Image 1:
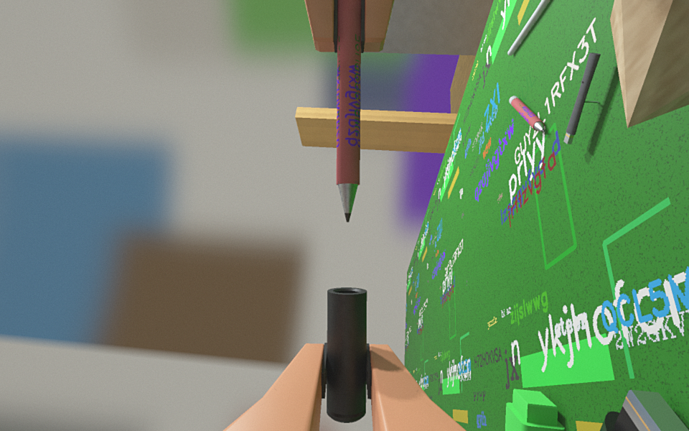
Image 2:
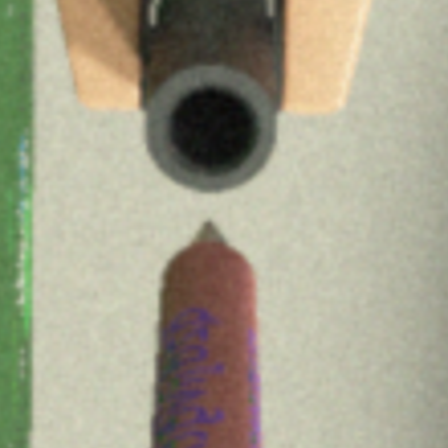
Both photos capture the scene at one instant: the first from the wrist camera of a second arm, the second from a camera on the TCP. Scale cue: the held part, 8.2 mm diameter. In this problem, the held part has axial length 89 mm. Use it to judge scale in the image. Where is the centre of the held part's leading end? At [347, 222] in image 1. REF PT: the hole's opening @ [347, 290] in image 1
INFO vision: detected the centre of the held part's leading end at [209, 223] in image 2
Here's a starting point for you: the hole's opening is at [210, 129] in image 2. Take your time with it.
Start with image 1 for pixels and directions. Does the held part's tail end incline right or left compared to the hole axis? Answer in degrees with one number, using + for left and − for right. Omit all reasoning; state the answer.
0
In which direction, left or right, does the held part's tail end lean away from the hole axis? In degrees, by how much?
0°
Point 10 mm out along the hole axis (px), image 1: [347, 261]
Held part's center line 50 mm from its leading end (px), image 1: [348, 77]
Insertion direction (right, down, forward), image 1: [-0.01, 1.00, -0.02]
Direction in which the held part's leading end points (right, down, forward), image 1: [-0.01, 1.00, -0.02]
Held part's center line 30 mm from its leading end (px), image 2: [206, 381]
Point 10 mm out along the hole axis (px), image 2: [210, 167]
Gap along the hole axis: 23 mm
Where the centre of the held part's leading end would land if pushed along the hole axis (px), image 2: [210, 129]
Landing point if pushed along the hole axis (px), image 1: [347, 290]
